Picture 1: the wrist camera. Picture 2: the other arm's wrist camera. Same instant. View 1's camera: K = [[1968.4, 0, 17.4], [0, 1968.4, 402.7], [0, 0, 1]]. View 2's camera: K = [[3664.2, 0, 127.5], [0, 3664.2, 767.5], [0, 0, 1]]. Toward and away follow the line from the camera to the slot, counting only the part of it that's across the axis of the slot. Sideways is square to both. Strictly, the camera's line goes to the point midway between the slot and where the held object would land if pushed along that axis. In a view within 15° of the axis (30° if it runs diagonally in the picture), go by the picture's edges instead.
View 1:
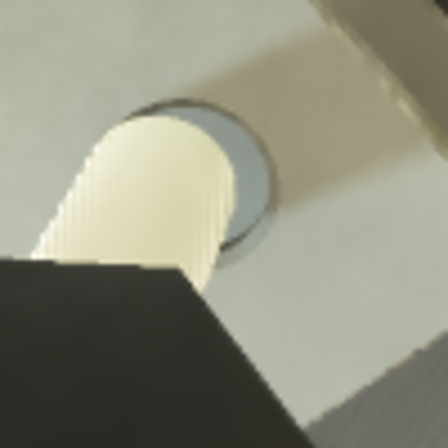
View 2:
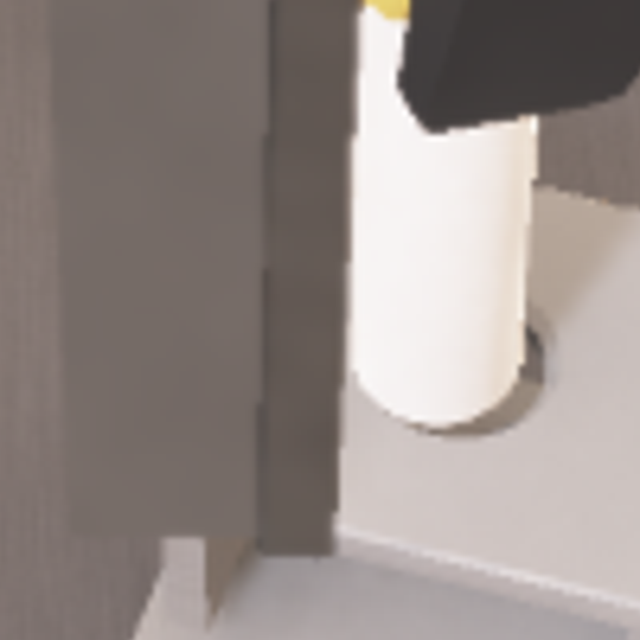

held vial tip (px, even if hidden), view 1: [162, 184]
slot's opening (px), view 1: [186, 188]
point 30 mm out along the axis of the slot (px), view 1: [100, 379]
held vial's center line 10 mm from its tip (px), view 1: [135, 239]
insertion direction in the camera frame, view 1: [0.24, -0.47, 0.85]
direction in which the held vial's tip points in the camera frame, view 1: [0.24, -0.47, 0.85]
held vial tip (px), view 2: [436, 364]
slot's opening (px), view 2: [461, 357]
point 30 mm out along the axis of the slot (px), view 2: [474, 54]
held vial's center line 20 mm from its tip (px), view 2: [443, 170]
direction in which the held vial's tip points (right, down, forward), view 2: [0.05, 0.51, 0.86]
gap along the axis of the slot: 0.2 mm
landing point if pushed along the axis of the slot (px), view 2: [436, 366]
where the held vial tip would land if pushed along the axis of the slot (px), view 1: [162, 183]

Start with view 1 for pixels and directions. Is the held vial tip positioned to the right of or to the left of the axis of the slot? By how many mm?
left, 1.7 mm

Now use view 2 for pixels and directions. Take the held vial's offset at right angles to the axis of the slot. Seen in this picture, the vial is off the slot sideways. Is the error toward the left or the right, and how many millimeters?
Toward the left, 1.6 mm

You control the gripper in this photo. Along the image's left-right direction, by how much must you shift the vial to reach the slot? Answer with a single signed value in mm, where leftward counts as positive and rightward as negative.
-1.6 mm
